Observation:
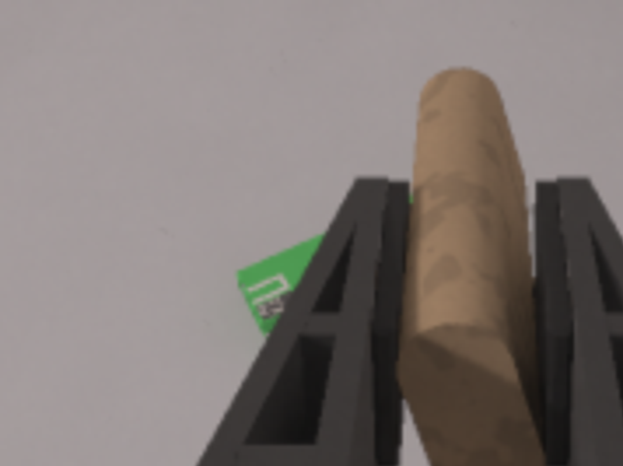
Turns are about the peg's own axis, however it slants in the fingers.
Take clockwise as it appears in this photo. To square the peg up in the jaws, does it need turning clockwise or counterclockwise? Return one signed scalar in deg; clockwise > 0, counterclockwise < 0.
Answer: 15.3
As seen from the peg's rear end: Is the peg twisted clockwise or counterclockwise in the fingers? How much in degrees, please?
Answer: 15.3° counterclockwise
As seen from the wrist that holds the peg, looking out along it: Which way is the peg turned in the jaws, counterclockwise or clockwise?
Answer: counterclockwise
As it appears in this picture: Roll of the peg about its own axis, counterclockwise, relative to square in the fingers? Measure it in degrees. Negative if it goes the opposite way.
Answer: 15.3
